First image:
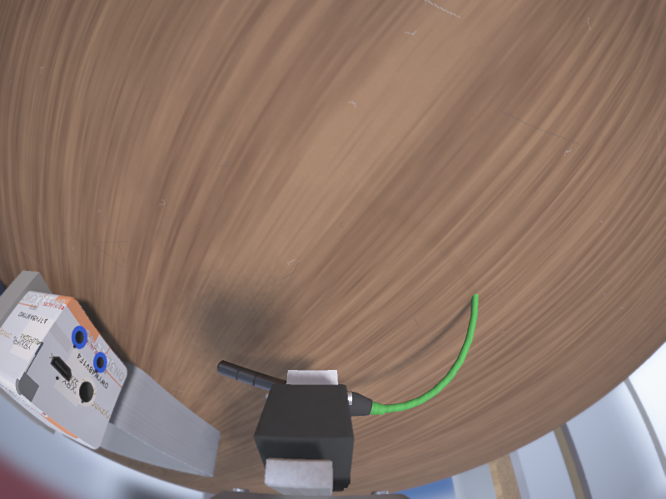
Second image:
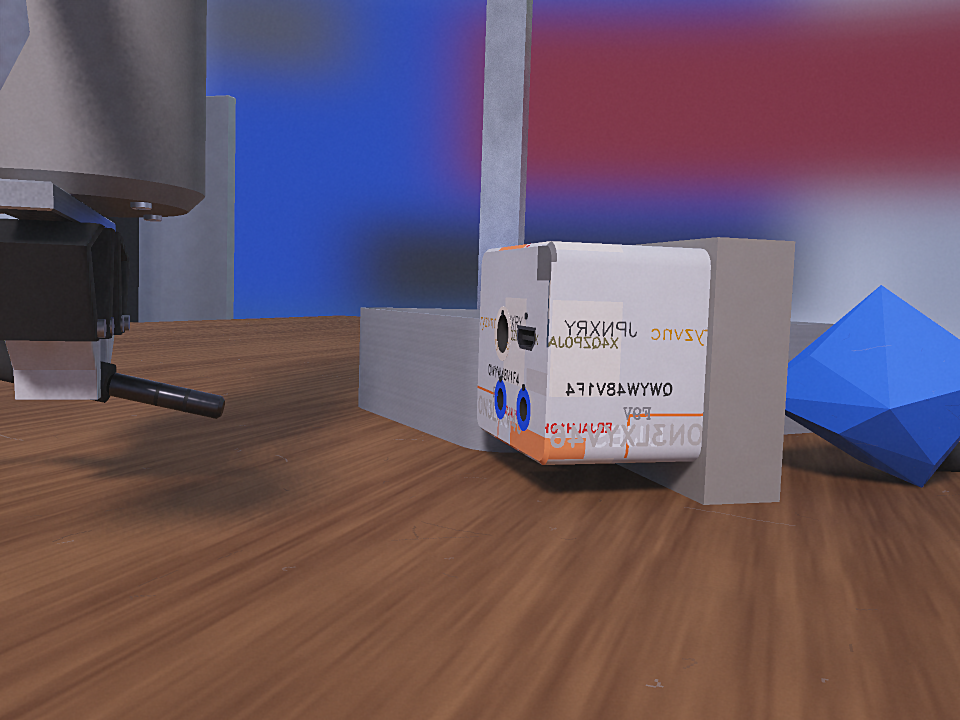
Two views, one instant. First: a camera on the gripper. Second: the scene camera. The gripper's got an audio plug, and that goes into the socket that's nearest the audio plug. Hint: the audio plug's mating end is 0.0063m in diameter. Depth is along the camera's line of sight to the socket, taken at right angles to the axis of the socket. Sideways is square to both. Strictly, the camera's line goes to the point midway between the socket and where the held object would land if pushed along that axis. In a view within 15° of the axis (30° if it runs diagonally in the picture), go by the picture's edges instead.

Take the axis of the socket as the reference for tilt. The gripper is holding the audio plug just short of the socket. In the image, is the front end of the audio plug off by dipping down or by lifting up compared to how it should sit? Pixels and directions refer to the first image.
up
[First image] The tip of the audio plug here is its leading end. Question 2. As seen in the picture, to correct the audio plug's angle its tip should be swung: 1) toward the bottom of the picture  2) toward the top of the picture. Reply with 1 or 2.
1
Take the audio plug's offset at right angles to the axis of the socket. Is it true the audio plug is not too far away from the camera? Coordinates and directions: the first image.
No
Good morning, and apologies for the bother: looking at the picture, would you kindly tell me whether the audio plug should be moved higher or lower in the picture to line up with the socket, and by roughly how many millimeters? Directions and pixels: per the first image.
Higher, by 3 mm
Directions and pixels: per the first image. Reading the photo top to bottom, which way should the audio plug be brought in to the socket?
Toward the top
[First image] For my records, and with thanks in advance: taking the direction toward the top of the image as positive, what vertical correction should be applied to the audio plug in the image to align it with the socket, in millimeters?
+3 mm
